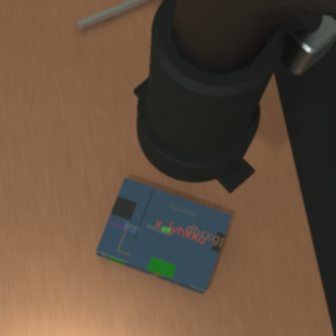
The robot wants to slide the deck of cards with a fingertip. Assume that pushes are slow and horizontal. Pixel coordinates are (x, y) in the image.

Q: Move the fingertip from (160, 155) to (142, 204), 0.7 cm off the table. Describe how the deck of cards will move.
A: It slides, and turns counterclockwise by about 15° (seen from above).
